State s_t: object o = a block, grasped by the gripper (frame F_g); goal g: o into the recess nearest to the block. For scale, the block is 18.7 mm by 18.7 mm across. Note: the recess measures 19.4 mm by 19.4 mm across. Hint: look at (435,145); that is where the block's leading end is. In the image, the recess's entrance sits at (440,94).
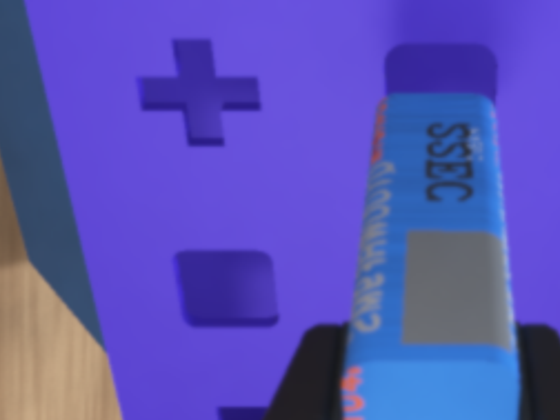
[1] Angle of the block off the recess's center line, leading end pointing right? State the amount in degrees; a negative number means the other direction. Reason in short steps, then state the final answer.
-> Leading end at (435,145)
50 mm back along its center line: (431,362)
If it were straight, that would be at (436,361)
The difference has a component of 4.6 px left
At about 8.58 px/mm, that's 4.6 / 8.58 = 0.5 mm
Its back end leans asin(0.5 / 50) = 1° that way, so its leading end points right
Answer: 1
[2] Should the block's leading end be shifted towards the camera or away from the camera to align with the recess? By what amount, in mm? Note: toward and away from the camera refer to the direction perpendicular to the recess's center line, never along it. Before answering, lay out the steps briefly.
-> Leading end at (435,145), recess at (440,94)
Gap along the axis ≈ 18.3 mm
Pushed straight in, it lands at (434,92)
Its miss has a component of 2.0 px towards the camera
Scale that way ≈ 5.16 px/mm
Offset = 2.0 / 5.16 = 0.4 mm
Answer: away, 0.4 mm
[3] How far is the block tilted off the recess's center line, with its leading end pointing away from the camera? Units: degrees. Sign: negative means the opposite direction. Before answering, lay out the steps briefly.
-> If it were straight, the block would be seen about 30° from end-on
It's seen about 30° from end-on
Its back end leans 30 - 30 = 0°
Answer: 0
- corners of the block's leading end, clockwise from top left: (374,92), (496,93), (492,195), (377,195)
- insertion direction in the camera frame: [-0.01, -0.55, 0.84]
